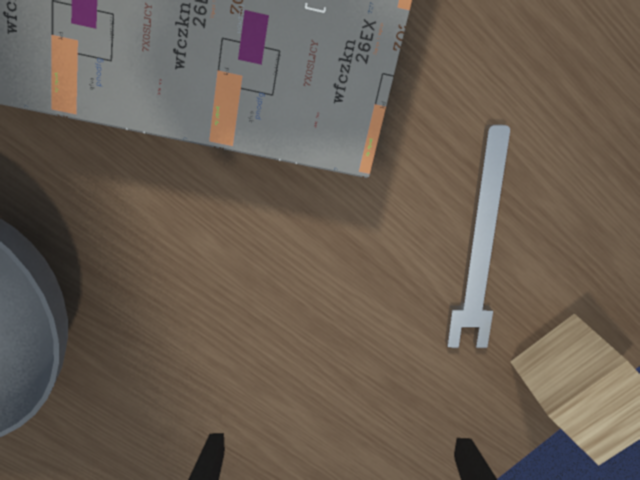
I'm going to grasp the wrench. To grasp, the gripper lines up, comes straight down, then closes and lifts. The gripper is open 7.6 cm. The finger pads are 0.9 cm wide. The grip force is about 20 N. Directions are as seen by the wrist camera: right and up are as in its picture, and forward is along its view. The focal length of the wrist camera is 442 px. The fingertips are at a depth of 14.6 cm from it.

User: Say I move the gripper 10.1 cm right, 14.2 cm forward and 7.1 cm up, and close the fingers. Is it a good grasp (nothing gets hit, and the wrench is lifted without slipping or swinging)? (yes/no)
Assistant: no

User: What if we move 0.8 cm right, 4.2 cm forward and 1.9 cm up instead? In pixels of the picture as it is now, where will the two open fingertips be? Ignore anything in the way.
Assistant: (264, 351) and (444, 355)

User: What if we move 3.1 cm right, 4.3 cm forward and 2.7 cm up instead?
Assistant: (318, 331) and (496, 336)
